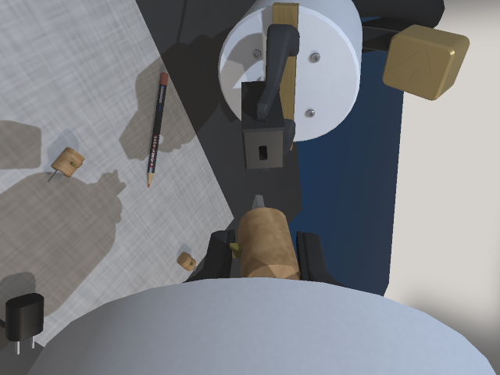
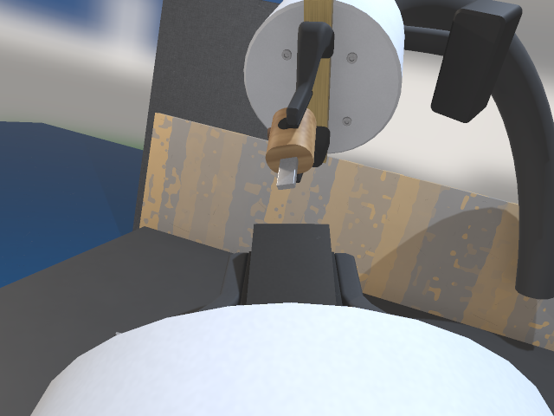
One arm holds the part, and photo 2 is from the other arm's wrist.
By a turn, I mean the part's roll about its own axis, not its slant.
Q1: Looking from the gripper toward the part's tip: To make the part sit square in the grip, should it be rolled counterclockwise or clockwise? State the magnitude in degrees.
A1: 13 deg counterclockwise
